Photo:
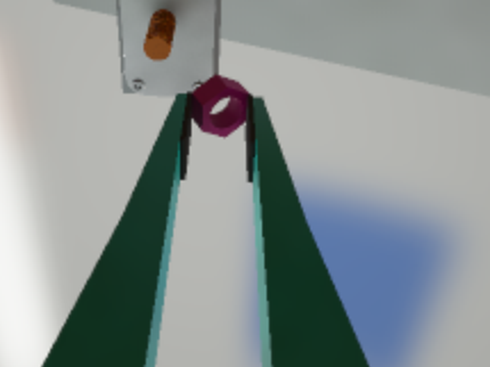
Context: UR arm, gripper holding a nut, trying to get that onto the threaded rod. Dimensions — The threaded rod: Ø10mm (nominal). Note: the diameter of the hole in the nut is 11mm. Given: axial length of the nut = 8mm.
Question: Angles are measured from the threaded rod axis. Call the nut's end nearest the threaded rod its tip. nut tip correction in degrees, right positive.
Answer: 27

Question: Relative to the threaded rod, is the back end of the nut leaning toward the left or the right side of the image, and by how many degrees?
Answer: Toward the right side, 27 degrees

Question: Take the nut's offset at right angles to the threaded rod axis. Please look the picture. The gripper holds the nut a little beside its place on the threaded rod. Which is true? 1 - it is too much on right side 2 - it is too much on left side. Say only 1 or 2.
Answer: 1

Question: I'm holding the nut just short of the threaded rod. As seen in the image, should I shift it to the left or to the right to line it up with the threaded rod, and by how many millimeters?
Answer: To the left, 21 mm
